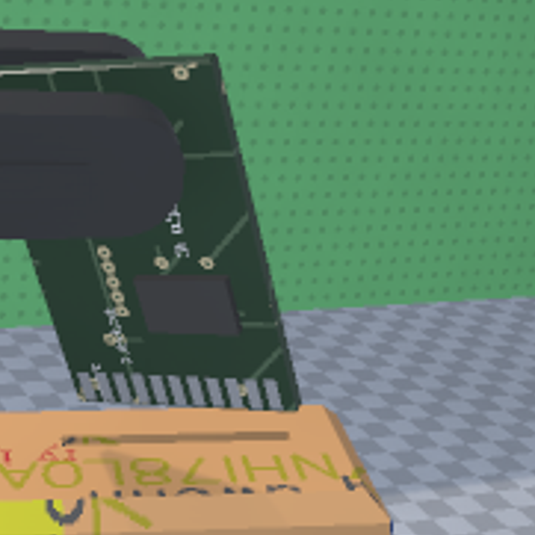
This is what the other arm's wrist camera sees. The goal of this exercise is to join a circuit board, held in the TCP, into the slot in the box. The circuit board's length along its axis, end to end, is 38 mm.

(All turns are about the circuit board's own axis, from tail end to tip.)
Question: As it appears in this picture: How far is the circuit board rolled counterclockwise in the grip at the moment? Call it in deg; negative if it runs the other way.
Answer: -30

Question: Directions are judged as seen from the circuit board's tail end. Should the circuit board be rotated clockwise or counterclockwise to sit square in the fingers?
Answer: counterclockwise

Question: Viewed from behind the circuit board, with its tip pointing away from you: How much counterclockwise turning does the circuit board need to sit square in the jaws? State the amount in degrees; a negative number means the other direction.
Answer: +30

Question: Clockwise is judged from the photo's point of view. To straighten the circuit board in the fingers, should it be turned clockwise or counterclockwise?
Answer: counterclockwise
